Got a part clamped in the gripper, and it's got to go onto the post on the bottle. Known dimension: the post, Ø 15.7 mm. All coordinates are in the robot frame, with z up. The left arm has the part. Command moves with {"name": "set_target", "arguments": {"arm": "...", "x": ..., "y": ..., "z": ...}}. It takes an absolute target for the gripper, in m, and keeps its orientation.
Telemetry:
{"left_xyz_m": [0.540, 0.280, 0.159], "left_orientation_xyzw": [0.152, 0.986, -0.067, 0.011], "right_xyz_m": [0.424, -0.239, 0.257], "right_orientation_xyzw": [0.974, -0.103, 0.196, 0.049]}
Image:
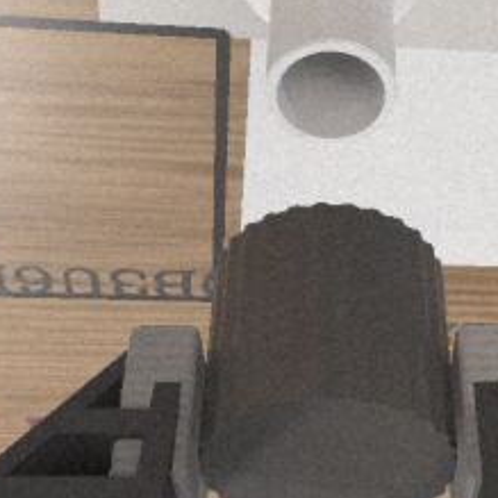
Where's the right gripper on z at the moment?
0.257 m
